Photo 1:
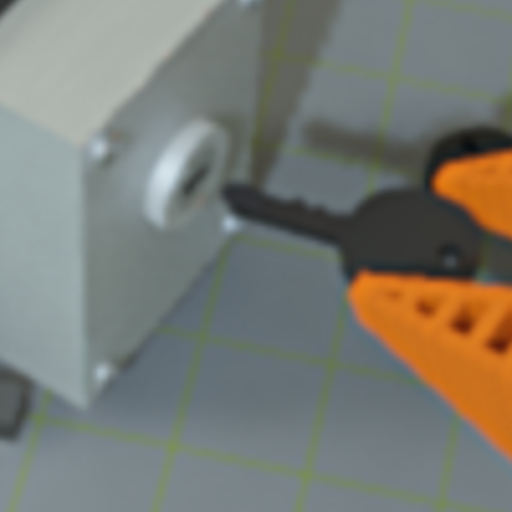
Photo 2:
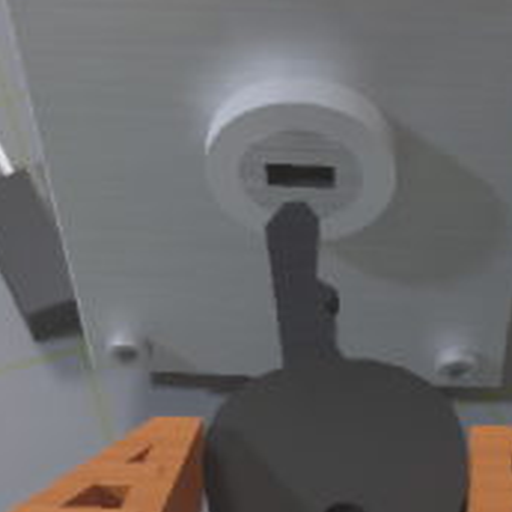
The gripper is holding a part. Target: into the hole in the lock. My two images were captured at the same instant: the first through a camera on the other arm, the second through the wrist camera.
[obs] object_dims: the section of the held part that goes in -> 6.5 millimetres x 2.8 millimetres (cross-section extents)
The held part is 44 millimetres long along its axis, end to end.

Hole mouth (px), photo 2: (300, 176)
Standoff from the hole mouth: 0.005 m
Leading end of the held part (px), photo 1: (223, 191)
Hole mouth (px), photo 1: (196, 179)
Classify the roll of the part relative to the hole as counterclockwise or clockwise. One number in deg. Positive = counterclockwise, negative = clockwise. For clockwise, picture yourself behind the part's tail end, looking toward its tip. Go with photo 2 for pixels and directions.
2
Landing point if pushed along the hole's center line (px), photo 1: (196, 177)
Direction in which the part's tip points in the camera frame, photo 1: [-0.89, -0.32, 0.32]
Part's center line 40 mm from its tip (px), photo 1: (452, 261)
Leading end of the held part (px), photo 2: (295, 212)
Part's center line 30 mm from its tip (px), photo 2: (331, 446)
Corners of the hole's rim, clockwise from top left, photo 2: (265, 162), (334, 165), (334, 189), (266, 186)
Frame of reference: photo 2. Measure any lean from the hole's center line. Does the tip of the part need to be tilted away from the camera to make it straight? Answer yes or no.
no
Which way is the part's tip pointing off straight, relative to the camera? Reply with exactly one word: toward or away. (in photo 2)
away
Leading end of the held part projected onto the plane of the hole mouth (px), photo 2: (299, 171)
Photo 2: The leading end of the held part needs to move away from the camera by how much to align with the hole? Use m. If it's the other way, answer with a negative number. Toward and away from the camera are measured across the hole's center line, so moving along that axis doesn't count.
0.001
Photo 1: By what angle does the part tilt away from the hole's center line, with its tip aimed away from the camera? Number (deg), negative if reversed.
-1
